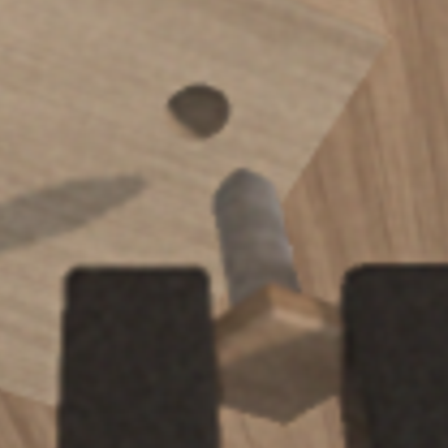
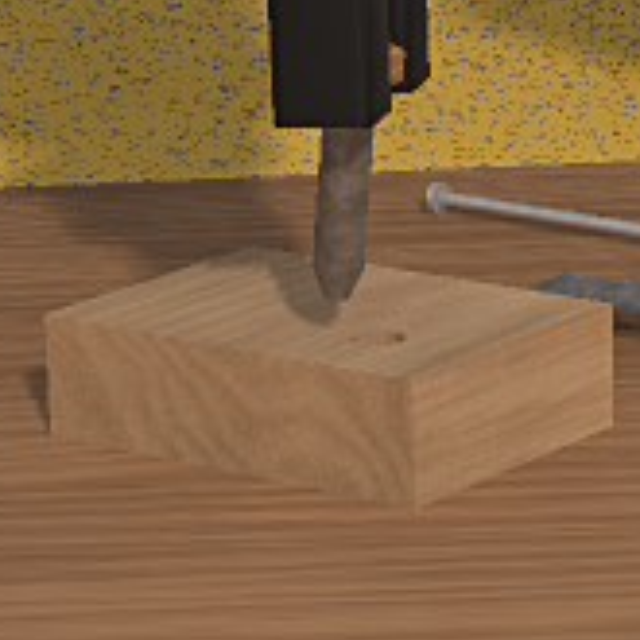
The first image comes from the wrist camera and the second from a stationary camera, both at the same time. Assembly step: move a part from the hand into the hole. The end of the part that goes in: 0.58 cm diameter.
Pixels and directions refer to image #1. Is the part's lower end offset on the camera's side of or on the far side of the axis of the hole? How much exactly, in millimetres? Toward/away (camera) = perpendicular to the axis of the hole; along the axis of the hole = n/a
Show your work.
Image #1: tip at (241, 181), hole at (197, 112)
Image #2: tip at (336, 297), hole at (378, 338)
Let g be the gap along the axis, d the offset away from image #1's camera, and s the offset to the right in image #1
s ≈ 3.1 mm
In image #1 it looks 6.8 mm out along the axis: 0.54 g + 0.84 d - 0.02 s = 6.8
In image #2 it looks 4.7 mm out along the axis: 0.97 g + 0.01 d - 0.26 s = 4.7
Solving: g = 5.6 mm, d = 4.6 mm
So: Far side, 4.6 mm
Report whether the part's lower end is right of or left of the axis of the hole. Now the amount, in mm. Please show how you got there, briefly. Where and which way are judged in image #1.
Tip at (241, 181), hole at (197, 112)
Gap along the axis ≈ 5.6 mm
Pushed straight in, it lands at (235, 147)
Its miss has a component of 33.0 px right
Scale that way ≈ 10.82 px/mm
Offset = 33.0 / 10.82 = 3.0 mm
So: Right, 3.0 mm
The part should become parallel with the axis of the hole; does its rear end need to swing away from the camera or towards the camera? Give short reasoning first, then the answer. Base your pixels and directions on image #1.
Tip at (241, 181)
20 mm back along its center line: (266, 304)
If it were straight, that would be at (263, 323)
The difference has a component of 17.2 px towards the camera
At about 9.36 px/mm, that's 17.2 / 9.36 = 1.8 mm
Its rear end leans asin(1.8 / 20) = 5° that way, so its tip points away from the camera
So: Away
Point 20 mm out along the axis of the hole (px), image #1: (214, 243)
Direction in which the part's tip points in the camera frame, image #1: [0.01, -0.61, 0.79]
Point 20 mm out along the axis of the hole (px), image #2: (374, 165)
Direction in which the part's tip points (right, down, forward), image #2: [-0.04, 0.96, 0.27]
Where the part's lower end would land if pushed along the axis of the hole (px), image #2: (337, 345)
